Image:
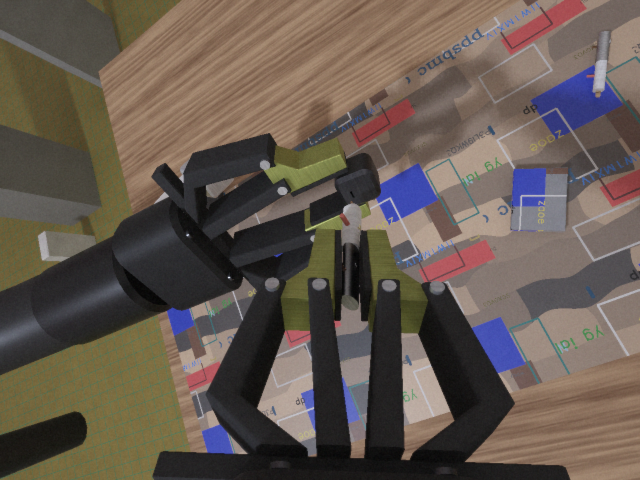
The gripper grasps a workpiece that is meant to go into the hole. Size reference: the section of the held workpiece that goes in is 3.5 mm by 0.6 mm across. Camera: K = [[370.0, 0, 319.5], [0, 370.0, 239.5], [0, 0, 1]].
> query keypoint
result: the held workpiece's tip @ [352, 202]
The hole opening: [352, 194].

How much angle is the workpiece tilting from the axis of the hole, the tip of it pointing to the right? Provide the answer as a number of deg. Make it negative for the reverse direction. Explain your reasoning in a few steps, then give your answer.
Tip at [352, 202]
50 mm back along its center line: [350, 288]
If it were straight, that would be at [356, 287]
The difference has a component of 6.8 px to the left
At about 2.82 px/mm, that's 6.8 / 2.82 = 2.4 mm
Its rear end leans asin(2.4 / 50) = 3° that way, so its tip points to the right
=> +3

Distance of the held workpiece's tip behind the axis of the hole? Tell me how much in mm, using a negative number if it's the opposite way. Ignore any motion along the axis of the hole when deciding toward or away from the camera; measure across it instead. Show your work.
Tip at [352, 202], hole at [352, 194]
Gap along the axis ≈ 6.3 mm
Pushed straight in, it lands at [352, 194]
Its miss has a component of 0.0 px toward the viewer
Scale that way ≈ 1.76 px/mm
Offset = 0.0 / 1.76 = 0.0 mm
=> 0.0

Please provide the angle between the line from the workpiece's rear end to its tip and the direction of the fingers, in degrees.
3

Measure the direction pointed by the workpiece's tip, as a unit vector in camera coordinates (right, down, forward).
[0.08, -0.69, 0.72]
